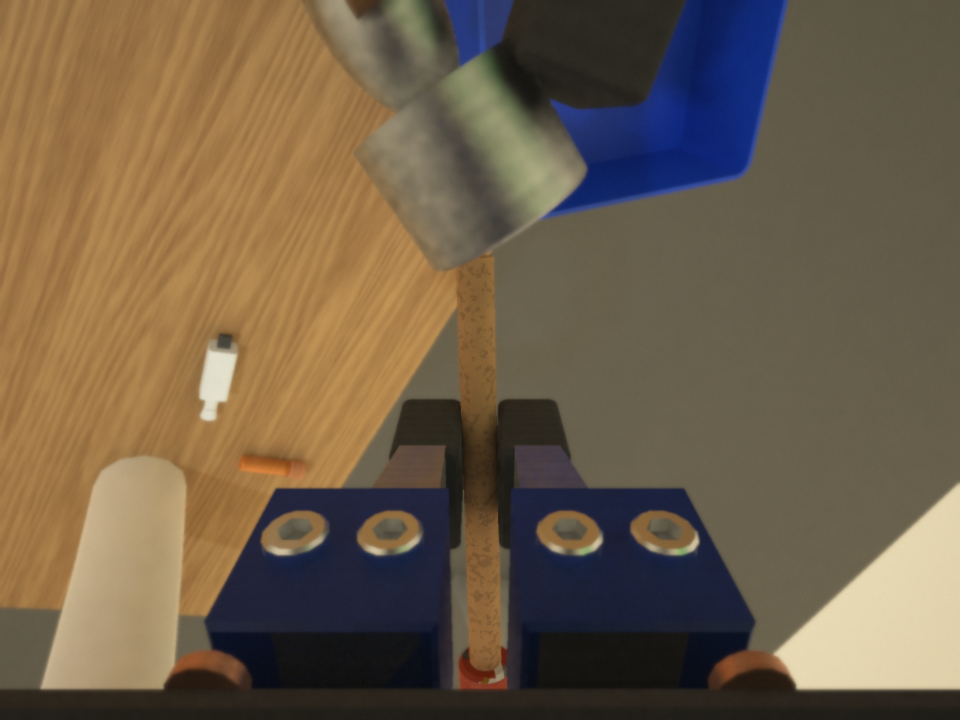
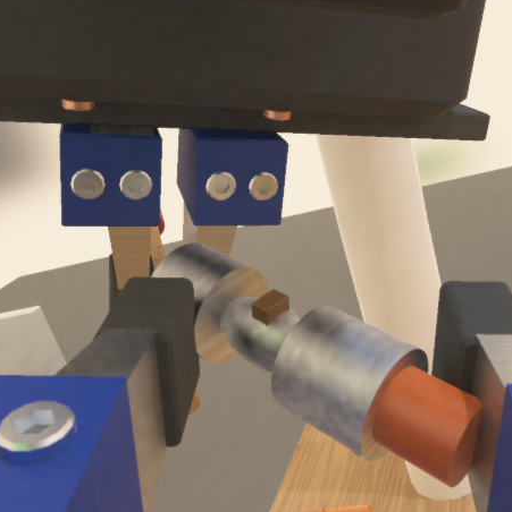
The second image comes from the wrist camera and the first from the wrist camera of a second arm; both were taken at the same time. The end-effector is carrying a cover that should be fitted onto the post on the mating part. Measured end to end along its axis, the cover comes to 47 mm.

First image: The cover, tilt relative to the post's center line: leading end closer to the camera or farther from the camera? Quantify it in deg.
8 degrees farther

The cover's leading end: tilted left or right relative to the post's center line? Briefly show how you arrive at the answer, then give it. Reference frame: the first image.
Leading end at (508, 220)
10 mm back along its center line: (438, 106)
If it were straight, that would be at (507, 85)
The difference has a component of 69.4 px left
At about 13.24 px/mm, that's 69.4 / 13.24 = 5.2 mm
Its tail end leans asin(5.2 / 10) = 31° that way, so its leading end points right
Answer: Right

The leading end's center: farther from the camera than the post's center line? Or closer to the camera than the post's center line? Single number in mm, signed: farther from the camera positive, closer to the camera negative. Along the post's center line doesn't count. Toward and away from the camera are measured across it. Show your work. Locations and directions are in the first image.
The first image: leading end at (508, 220), post at (474, 256)
The second image: leading end at (182, 287), post at (185, 404)
Let g be the gap along the axis, d the offset away from the first image's camera, and s the offset to the right in the first image
s ≈ 3.5 mm
In the first image it looks 2.8 mm out along the axis: 1.0 g + 0.08 d = 2.8
In the second image it looks -16.7 mm out along the axis: 0.72 g + 0.68 d - 0.15 s = -16.7
Solving: g = 5.1 mm, d = -29.2 mm
Answer: -29.2

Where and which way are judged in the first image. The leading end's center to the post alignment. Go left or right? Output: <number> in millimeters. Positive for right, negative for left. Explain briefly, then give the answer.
Leading end at (508, 220), post at (474, 256)
Gap along the axis ≈ 5.2 mm
Pushed straight on, it lands at (509, 285)
Its miss has a component of 32.6 px right
Scale that way ≈ 9.28 px/mm
Offset = 32.6 / 9.28 = 3.5 mm
Answer: -3.5
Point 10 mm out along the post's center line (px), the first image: (472, 177)
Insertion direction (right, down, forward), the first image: [0.03, 0.97, 0.26]
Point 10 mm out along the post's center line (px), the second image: (195, 447)
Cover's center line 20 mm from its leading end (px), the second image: (282, 342)
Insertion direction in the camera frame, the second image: [-0.30, -0.50, 0.81]
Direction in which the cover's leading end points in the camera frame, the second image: [-0.76, -0.31, 0.56]
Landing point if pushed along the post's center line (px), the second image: (177, 268)

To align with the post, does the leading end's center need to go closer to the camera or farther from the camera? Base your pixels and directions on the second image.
Farther
